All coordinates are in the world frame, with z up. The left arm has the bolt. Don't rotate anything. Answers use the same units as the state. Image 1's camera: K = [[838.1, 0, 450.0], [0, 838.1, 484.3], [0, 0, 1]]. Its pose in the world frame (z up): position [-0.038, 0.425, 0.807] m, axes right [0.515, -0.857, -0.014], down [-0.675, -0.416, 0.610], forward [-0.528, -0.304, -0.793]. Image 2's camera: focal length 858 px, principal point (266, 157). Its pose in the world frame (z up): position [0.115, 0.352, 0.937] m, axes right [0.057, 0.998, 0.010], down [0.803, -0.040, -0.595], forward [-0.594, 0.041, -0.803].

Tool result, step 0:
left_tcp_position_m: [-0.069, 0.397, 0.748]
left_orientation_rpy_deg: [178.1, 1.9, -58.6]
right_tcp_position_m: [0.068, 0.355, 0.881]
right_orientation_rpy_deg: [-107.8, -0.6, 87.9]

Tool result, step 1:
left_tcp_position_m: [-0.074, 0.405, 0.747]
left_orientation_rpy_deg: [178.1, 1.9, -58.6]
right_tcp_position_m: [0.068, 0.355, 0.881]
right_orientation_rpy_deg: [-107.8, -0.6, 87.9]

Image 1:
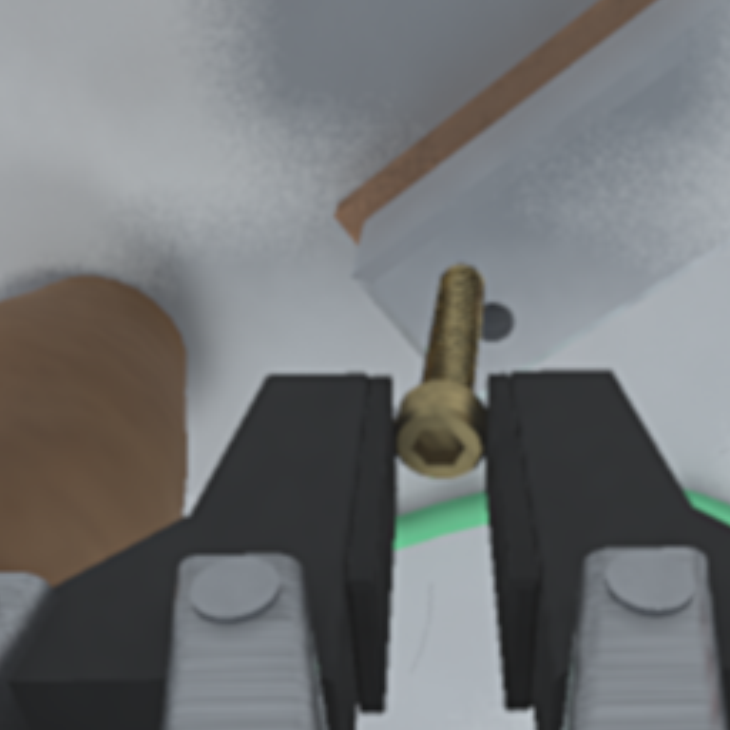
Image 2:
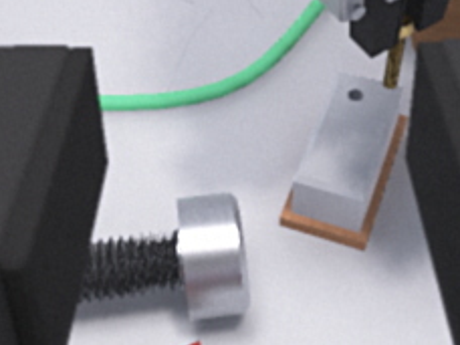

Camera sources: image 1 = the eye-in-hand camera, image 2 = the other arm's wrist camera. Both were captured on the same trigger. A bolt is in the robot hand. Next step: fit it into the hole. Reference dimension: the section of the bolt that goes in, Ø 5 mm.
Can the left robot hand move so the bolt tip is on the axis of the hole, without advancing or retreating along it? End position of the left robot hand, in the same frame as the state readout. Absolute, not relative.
[-0.082, 0.396, 0.747]
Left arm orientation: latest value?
[178.1, 1.9, -58.6]
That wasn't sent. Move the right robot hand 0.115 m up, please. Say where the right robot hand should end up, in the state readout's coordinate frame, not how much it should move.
[0.068, 0.355, 0.996]
